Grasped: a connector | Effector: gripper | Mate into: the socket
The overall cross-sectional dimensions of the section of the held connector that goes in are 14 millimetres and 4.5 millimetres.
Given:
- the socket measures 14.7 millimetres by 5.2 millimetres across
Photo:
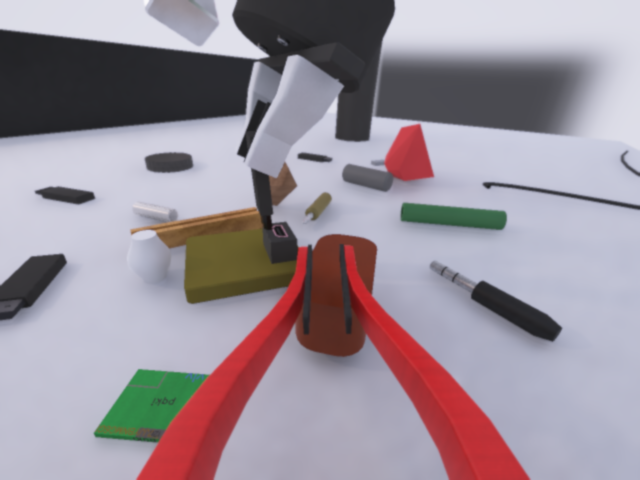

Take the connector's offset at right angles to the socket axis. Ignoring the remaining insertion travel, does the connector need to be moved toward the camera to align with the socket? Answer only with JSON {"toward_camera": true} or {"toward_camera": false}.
{"toward_camera": false}

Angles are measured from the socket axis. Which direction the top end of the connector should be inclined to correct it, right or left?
It should be inclined to the right.

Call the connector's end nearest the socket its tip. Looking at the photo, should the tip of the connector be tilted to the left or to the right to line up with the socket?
To the left.

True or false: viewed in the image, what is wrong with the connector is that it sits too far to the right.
False

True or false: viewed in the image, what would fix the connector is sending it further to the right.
True
